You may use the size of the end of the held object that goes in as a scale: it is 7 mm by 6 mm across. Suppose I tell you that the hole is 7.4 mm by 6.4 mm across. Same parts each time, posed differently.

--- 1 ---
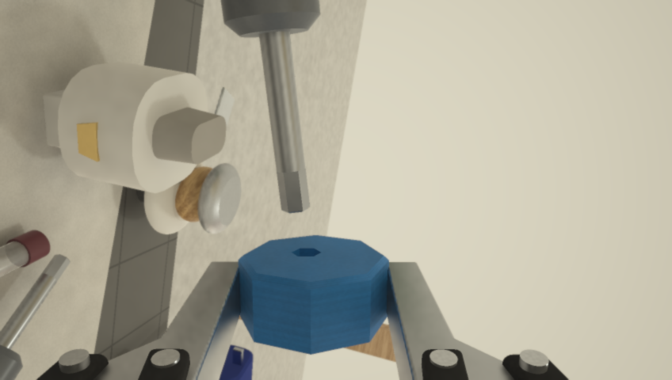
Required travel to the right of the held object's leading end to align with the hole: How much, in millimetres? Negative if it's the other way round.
2.5
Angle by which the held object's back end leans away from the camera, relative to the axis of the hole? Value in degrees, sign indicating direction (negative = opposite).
-1
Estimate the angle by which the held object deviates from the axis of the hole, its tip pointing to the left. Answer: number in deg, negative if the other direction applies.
-6
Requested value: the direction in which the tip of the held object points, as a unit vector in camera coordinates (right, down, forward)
[0.10, 0.97, 0.22]
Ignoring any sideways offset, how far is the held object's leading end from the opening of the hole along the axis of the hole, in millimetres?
10.8 mm

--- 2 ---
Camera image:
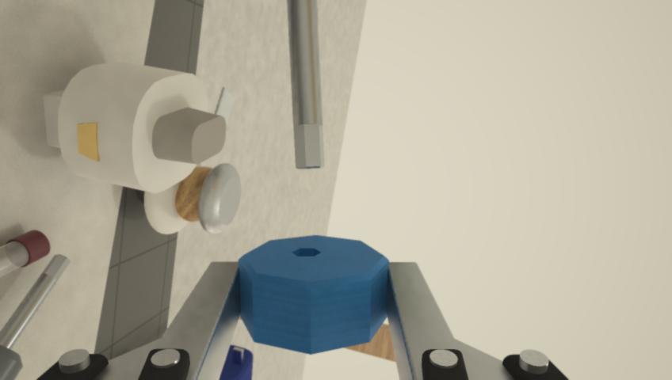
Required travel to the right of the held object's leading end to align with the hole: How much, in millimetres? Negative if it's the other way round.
-1.1
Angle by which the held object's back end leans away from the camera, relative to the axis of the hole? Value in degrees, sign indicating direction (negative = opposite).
10
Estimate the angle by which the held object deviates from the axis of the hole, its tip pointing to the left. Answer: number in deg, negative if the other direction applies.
-3
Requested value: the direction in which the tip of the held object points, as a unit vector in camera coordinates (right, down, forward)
[0.05, 1.00, 0.03]
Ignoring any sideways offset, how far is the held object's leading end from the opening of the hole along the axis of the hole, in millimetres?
21.4 mm

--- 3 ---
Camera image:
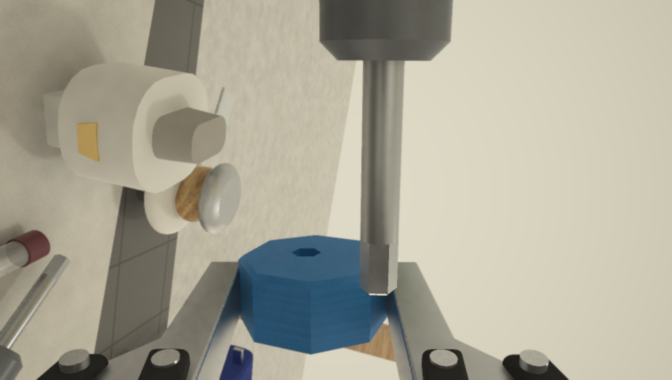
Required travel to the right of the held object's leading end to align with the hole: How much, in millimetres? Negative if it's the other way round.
-15.3
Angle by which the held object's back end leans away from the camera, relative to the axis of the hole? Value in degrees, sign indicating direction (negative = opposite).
-2
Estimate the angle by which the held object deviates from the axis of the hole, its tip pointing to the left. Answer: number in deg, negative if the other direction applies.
0
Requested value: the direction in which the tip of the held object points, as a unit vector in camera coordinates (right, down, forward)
[0.00, 0.97, 0.24]
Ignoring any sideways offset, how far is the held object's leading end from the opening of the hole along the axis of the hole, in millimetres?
3.3 mm
